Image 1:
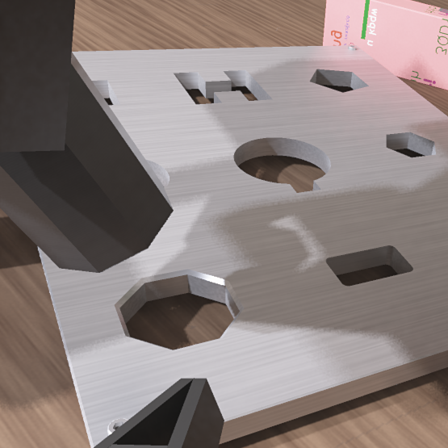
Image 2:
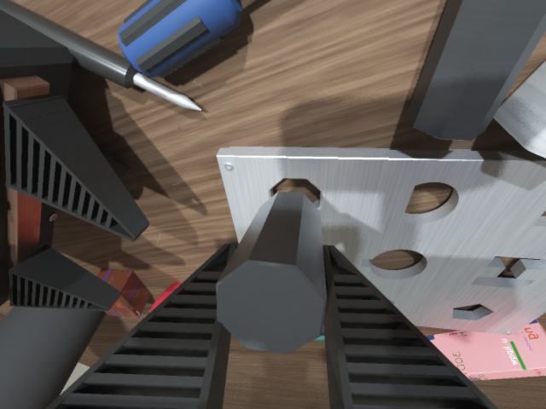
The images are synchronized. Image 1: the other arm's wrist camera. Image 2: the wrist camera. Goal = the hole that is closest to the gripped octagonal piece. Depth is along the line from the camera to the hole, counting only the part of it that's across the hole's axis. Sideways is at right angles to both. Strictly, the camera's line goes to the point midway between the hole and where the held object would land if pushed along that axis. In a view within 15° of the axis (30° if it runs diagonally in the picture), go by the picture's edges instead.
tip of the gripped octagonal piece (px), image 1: (114, 226)
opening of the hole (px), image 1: (180, 306)
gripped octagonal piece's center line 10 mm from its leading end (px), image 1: (85, 191)
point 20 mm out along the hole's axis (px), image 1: (175, 239)
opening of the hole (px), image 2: (295, 199)
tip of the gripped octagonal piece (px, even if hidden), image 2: (289, 220)
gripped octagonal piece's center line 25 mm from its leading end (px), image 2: (282, 248)
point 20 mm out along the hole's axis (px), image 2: (292, 228)
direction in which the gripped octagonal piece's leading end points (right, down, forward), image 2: [0.14, -0.32, 0.94]
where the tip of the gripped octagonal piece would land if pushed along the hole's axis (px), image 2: (293, 181)
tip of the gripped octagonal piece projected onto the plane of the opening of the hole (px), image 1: (128, 319)

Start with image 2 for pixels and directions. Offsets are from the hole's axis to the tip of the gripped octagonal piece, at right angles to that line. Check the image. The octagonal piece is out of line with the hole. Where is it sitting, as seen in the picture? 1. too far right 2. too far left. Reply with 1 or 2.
2

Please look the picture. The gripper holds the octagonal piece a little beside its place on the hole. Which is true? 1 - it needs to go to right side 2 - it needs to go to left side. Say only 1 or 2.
1

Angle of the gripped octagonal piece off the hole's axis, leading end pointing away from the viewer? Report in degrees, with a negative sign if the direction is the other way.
25.0

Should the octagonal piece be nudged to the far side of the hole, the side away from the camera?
Yes

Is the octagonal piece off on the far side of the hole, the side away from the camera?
No
